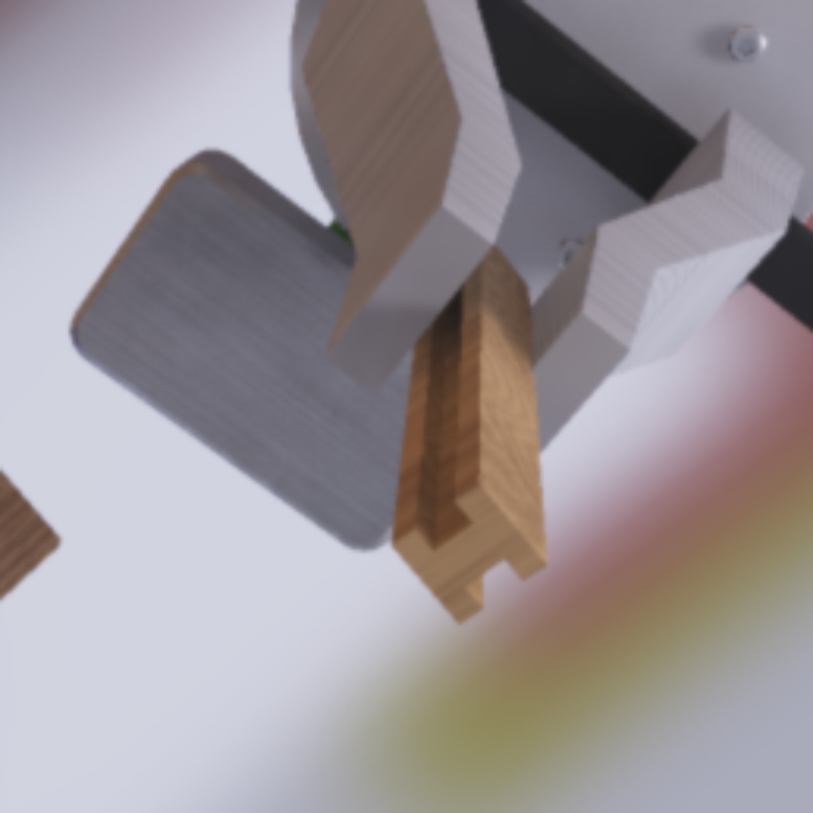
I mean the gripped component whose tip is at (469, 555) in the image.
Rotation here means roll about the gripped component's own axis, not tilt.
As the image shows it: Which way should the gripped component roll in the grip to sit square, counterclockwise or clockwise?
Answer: counterclockwise

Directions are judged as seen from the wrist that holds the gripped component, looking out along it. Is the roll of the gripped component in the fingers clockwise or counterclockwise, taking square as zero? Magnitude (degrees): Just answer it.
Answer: counterclockwise, 15°
